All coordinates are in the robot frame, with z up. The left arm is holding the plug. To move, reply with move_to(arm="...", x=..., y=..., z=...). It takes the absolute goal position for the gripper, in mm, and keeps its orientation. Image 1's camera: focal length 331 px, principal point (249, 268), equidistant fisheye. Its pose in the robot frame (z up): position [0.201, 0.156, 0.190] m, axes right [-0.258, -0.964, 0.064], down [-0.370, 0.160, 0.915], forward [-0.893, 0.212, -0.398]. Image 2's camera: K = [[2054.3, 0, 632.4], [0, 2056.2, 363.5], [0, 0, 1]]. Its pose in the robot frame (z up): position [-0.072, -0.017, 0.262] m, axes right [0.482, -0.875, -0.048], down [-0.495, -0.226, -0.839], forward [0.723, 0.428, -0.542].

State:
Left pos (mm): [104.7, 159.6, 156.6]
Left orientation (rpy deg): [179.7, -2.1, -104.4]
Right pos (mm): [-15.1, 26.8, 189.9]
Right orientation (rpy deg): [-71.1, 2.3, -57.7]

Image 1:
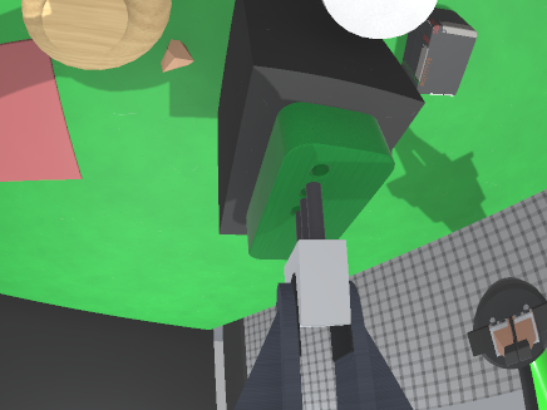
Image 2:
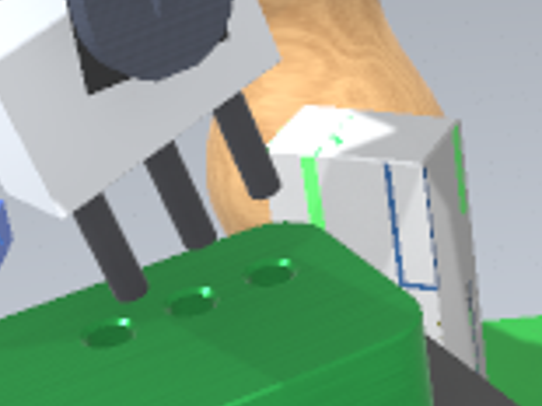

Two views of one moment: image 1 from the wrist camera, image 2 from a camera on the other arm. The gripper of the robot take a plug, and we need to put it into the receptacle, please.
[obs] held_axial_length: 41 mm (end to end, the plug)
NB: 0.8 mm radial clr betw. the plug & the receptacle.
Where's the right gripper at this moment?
[-15.1, 26.8, 189.9]
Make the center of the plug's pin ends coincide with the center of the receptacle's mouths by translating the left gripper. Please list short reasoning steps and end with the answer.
Now at [104.7, 159.6, 156.6]
Move by [-5.4, -1.3, -6.5]
x: 104.7 - 5.4 = 99.3
y: 159.6 - 1.3 = 158.3
z: 156.6 - 6.5 = 150.1
So: move_to(arm="left", x=99.3, y=158.3, z=150.1)
